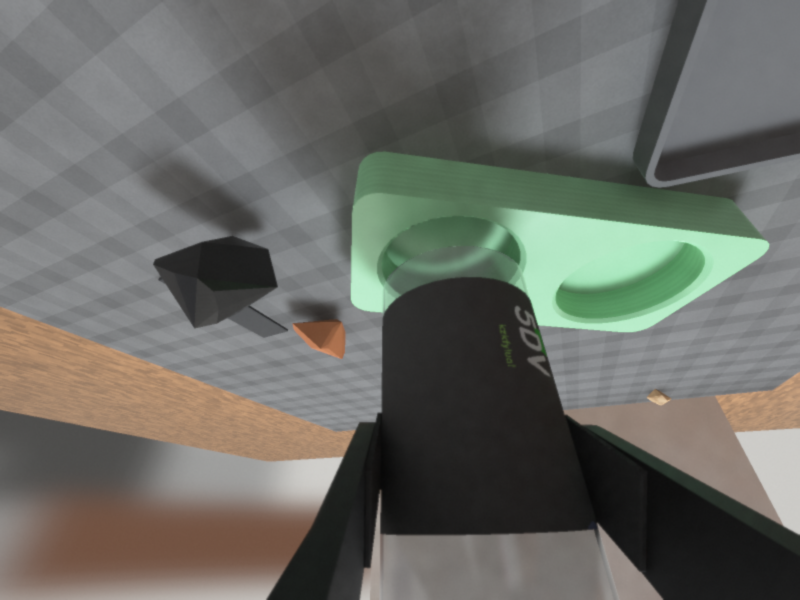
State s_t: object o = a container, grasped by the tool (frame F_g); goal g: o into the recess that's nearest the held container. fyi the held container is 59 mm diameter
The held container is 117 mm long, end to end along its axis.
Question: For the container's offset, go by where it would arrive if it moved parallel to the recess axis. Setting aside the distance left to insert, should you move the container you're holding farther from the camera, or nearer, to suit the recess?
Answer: Nearer

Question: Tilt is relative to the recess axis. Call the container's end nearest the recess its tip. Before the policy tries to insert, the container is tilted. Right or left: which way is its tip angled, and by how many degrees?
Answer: Left, 2 degrees

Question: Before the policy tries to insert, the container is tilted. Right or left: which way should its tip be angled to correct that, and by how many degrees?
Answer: Right, 2 degrees

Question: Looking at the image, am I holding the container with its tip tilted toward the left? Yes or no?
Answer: Yes
